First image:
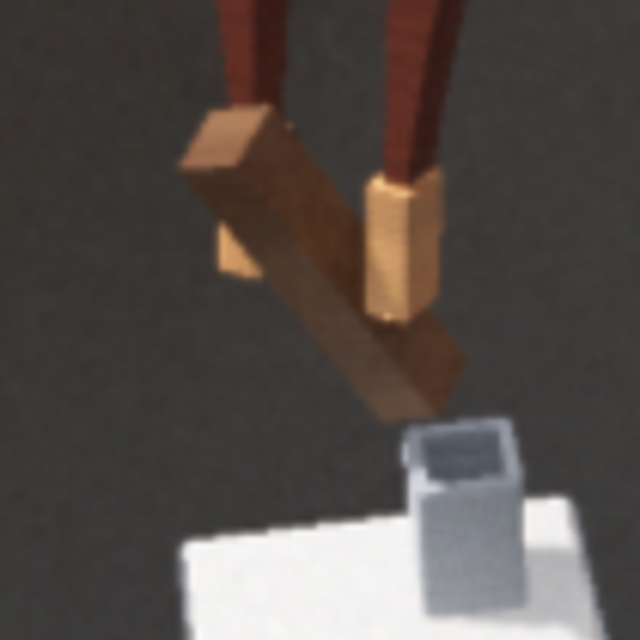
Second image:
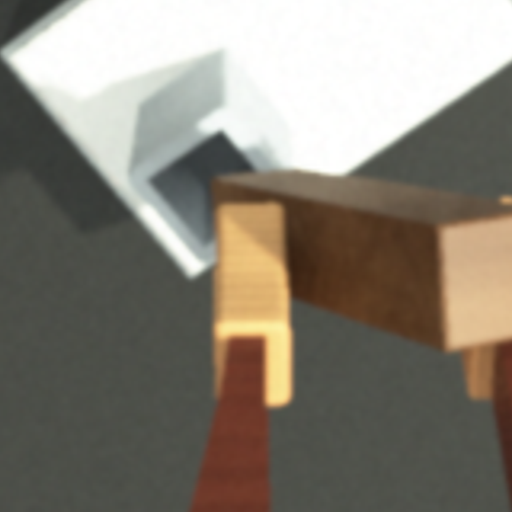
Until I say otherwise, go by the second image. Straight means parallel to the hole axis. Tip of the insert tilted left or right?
Left

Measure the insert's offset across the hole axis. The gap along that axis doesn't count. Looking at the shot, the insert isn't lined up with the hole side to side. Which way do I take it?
Left

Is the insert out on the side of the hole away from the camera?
No

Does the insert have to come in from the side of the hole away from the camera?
No

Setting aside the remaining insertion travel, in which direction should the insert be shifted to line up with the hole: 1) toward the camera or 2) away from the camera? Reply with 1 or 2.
2

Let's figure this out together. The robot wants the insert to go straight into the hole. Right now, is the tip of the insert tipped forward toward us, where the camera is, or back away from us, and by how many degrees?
Back away from us, 20 degrees.

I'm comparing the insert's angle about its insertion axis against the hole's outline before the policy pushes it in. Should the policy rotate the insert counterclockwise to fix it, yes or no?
Yes.

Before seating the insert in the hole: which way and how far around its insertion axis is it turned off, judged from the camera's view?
clockwise 36°

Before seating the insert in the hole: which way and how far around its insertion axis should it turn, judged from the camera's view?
counterclockwise 36°
